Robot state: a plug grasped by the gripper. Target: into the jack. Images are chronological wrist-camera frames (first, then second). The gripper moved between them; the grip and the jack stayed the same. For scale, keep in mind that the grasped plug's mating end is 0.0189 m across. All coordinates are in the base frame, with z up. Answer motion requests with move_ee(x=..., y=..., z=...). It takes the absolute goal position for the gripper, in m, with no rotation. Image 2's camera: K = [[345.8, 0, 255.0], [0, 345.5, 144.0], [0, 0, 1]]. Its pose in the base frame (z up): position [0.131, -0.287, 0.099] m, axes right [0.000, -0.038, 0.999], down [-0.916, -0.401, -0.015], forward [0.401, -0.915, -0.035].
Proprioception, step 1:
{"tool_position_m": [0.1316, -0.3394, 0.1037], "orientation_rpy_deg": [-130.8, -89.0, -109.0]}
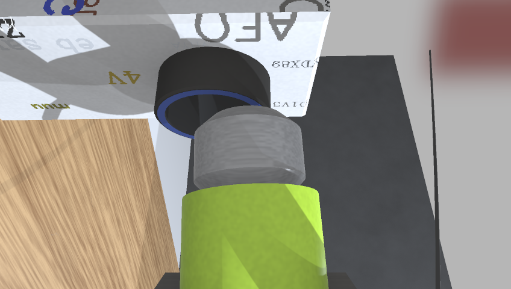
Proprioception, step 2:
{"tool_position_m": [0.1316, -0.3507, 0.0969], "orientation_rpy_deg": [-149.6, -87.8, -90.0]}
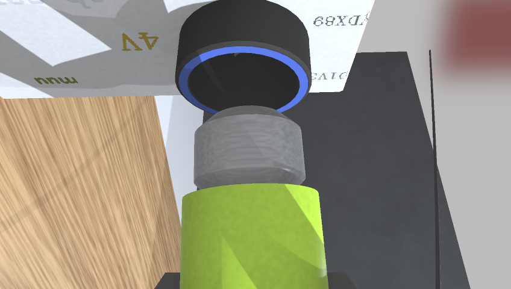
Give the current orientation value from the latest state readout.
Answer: [-149.6, -87.8, -90.0]
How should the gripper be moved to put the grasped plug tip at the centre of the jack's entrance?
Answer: move_ee(x=0.1356, y=-0.3459, z=0.0965)
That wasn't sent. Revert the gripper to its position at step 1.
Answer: move_ee(x=0.1316, y=-0.3394, z=0.1037)
